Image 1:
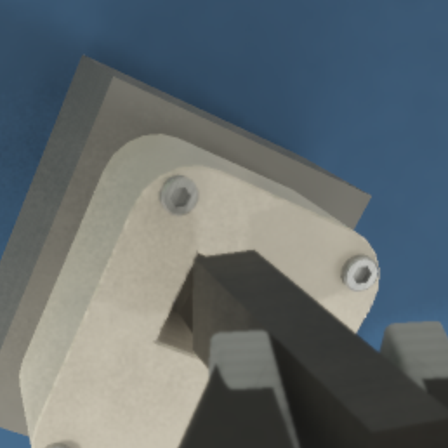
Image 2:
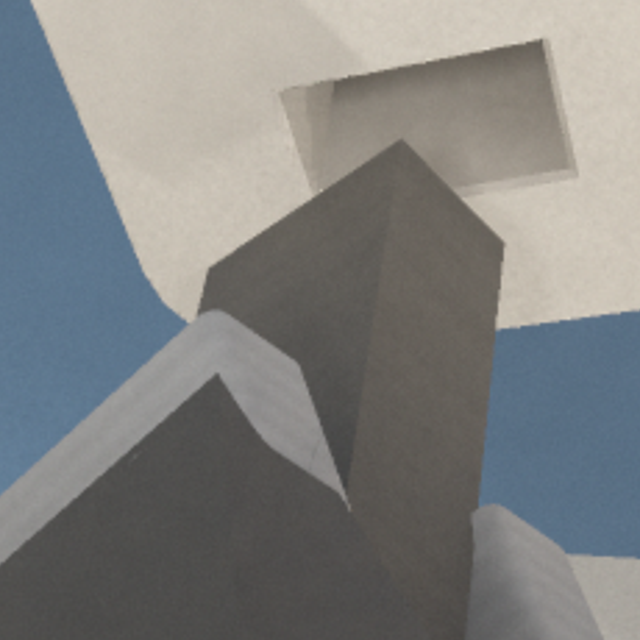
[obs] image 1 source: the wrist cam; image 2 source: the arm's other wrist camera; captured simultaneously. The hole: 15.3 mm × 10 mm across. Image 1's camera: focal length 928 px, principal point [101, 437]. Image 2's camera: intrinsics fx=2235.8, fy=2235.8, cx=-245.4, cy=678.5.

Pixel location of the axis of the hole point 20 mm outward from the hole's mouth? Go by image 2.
[400, 376]
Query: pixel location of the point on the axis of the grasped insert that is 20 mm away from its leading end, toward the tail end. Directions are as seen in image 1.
[278, 357]
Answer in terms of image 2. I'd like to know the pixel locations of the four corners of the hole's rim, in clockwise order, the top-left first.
[277, 95], [541, 44], [570, 173], [317, 216]
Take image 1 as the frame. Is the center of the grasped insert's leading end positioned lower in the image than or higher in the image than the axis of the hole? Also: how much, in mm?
4.2 mm higher
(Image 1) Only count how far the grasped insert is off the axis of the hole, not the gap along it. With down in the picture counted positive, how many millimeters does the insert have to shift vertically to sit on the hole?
4.2 mm
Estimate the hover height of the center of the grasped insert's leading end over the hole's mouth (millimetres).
8.1
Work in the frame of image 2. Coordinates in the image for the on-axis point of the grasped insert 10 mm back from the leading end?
[334, 363]
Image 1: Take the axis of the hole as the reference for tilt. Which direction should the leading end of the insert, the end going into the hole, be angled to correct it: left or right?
right
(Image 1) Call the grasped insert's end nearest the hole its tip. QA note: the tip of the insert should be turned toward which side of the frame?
Right
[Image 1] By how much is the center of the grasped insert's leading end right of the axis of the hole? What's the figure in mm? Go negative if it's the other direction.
0.4
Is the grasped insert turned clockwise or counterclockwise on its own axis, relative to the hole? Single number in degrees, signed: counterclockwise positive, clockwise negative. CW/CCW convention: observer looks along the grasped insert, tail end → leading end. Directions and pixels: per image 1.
27.1
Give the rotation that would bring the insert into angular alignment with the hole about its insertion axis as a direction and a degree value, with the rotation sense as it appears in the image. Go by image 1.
clockwise 27.1 deg
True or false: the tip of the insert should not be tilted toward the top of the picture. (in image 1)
True
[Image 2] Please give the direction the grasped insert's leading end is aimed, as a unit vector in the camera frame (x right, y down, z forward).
[0.27, -0.73, 0.63]
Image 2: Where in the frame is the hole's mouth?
[423, 134]
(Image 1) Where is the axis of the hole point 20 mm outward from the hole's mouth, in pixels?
[241, 357]
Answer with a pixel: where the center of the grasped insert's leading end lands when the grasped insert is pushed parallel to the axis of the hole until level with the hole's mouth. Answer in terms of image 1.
[208, 283]
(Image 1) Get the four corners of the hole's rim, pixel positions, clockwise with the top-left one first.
[199, 253], [254, 276], [211, 361], [156, 341]
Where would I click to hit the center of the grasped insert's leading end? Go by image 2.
[352, 255]
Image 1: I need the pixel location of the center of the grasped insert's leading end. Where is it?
[222, 300]
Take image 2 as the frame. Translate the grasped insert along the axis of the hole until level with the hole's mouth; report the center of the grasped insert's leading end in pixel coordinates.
[363, 163]
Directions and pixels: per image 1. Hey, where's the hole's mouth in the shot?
[205, 309]
